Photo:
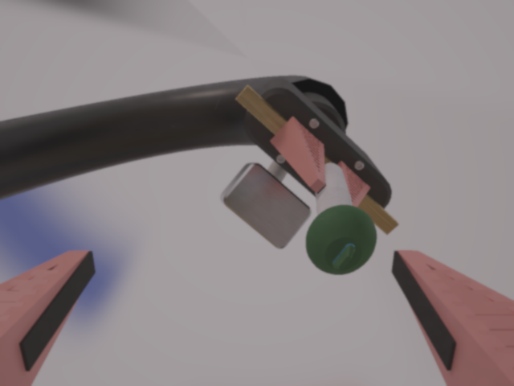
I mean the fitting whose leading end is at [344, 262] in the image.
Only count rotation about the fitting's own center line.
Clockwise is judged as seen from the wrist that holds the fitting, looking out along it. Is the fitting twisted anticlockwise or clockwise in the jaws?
clockwise

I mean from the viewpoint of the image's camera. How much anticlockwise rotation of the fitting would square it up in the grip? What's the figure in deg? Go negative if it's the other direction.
-10
